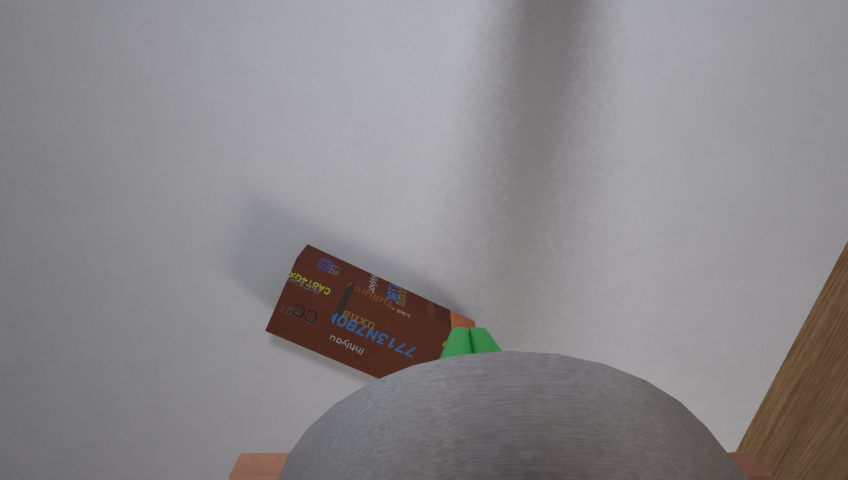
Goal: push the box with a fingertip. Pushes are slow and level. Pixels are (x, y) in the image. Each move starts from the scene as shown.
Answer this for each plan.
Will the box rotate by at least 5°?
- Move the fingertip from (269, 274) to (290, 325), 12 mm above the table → Yes.
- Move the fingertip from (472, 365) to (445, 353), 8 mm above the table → No.
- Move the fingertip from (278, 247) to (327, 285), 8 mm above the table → No.
